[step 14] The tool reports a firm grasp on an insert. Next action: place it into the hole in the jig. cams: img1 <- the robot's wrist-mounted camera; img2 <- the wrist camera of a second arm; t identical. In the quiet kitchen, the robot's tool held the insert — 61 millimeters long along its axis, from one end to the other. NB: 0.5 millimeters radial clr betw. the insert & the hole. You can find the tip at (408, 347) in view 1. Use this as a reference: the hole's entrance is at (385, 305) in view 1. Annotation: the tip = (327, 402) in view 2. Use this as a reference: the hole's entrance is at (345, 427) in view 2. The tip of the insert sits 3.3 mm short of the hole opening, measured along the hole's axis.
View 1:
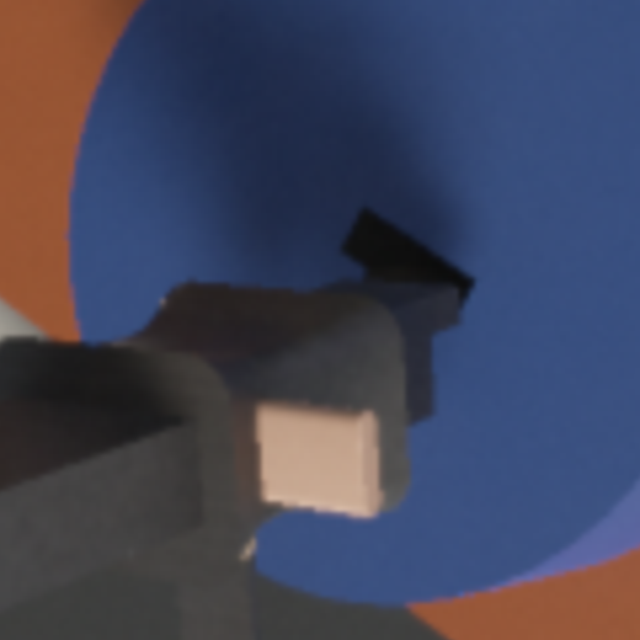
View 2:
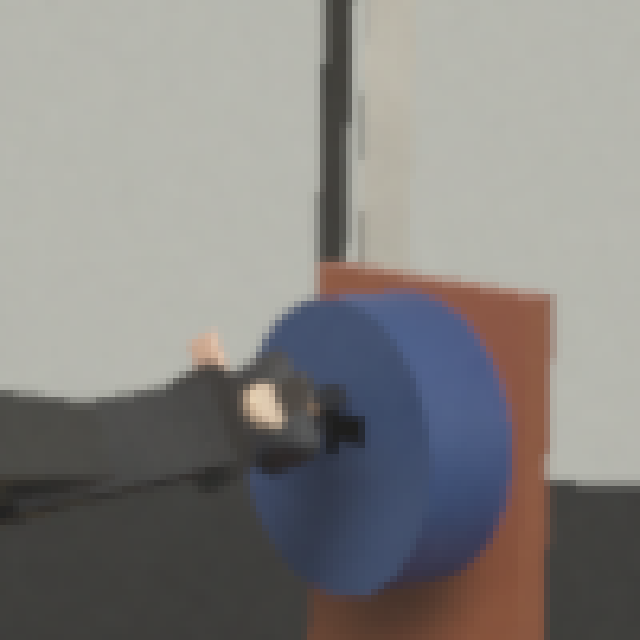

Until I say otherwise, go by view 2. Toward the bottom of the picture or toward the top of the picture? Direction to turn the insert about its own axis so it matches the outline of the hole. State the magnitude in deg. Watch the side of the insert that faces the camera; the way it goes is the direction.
down, 28 degrees
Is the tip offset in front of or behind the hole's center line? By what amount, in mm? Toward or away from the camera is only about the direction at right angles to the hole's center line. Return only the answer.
in front, 1.0 mm
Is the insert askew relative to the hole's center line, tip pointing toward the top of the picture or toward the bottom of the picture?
up
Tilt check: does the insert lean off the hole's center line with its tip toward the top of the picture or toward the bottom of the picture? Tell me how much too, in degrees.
up, 3 degrees
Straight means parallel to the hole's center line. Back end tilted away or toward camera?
toward
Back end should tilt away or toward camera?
away
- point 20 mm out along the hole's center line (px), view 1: (181, 312)
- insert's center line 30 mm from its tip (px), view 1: (16, 492)
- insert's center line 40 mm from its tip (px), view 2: (119, 445)
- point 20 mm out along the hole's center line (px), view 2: (225, 443)
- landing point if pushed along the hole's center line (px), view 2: (346, 400)
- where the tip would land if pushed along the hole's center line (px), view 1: (438, 345)
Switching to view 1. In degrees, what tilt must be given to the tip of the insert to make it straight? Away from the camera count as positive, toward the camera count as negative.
+8°
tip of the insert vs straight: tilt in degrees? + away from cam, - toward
-8°
